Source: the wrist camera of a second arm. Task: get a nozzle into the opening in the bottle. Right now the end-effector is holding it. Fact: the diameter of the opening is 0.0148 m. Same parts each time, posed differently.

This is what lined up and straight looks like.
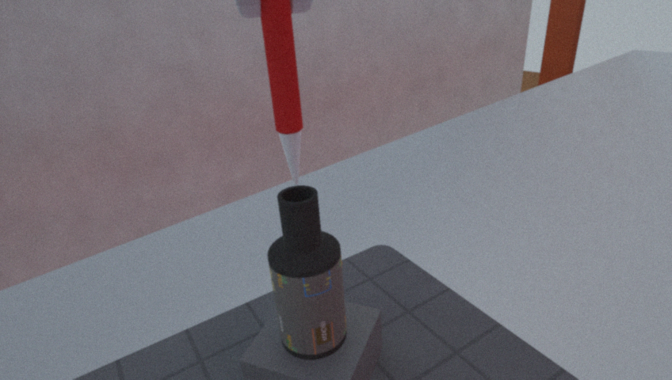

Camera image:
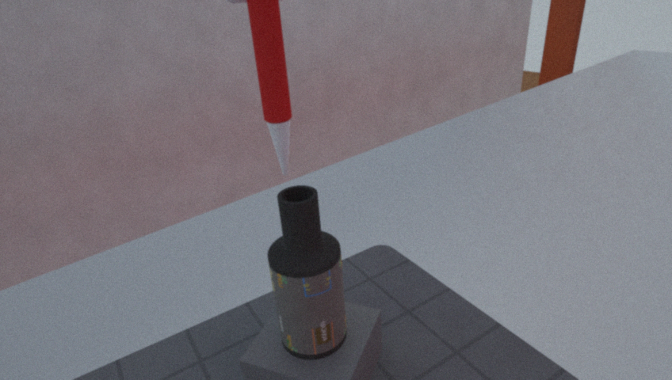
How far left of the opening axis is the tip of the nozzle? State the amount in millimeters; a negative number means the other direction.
4.2

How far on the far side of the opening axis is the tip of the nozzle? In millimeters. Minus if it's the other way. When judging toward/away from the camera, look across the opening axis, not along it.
-1.0

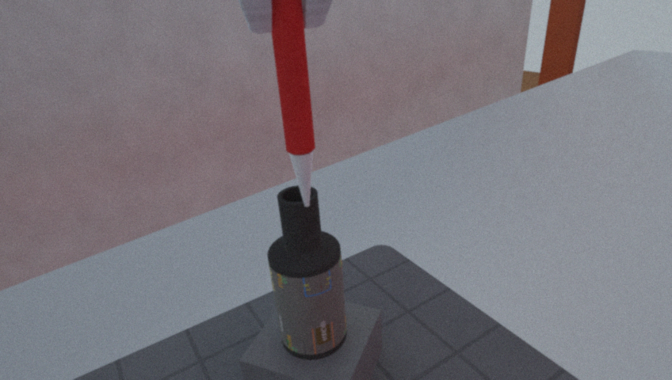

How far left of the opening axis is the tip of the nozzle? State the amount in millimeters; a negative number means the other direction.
-3.7

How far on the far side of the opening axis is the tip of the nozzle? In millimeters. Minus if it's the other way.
-14.3

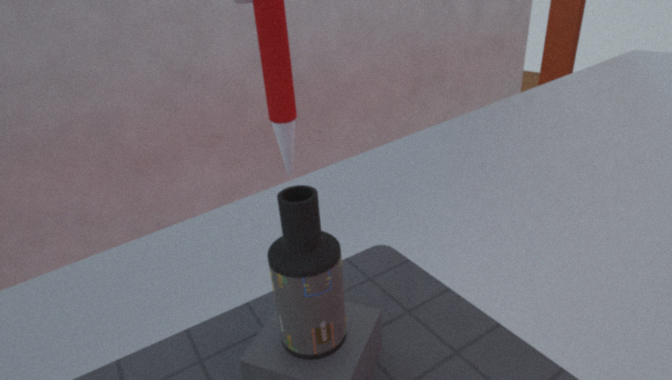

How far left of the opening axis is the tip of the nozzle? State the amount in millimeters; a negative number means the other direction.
2.1

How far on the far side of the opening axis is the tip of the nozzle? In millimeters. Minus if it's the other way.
-0.3

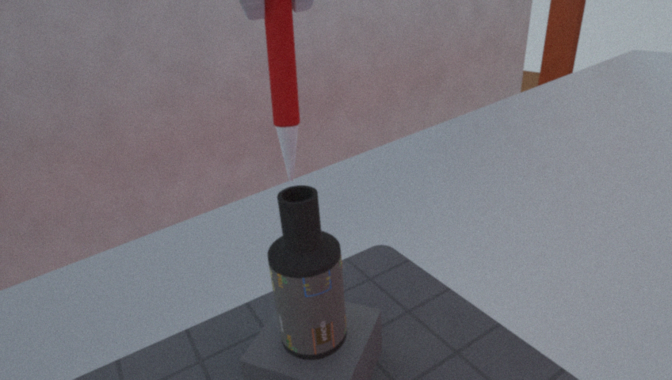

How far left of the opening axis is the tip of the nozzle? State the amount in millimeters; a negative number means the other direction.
2.0

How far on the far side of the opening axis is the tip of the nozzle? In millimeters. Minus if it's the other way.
3.6

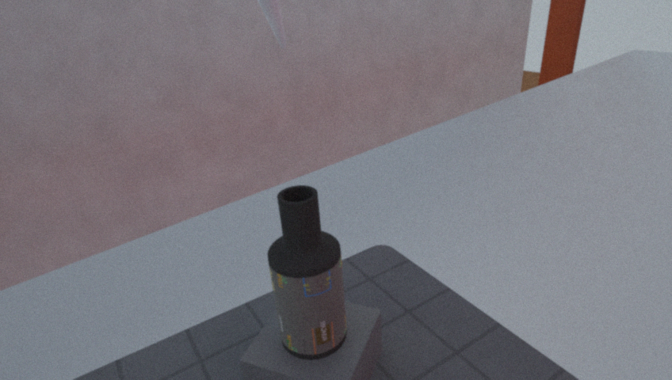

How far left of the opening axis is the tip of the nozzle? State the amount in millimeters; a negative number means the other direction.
-1.6

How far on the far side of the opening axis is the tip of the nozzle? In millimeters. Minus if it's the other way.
-9.9

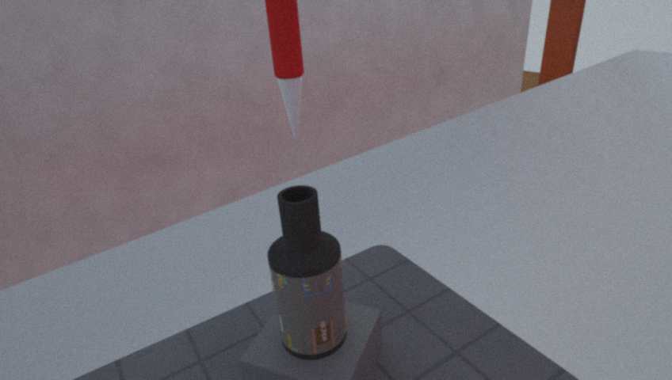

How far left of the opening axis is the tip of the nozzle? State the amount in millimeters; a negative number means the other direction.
-2.5

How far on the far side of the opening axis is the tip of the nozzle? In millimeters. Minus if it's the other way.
-3.4

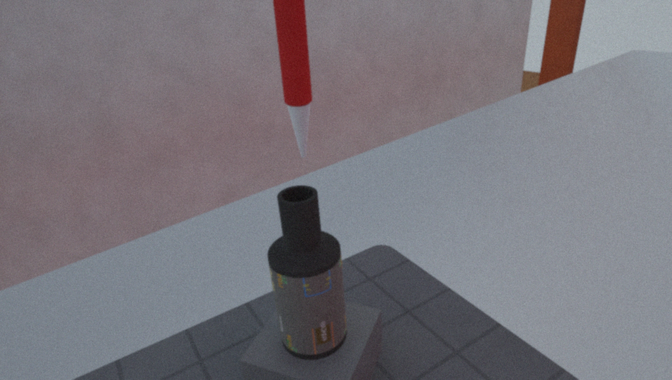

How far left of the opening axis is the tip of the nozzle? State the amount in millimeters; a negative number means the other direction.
-4.8

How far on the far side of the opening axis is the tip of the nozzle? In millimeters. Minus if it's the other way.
3.4
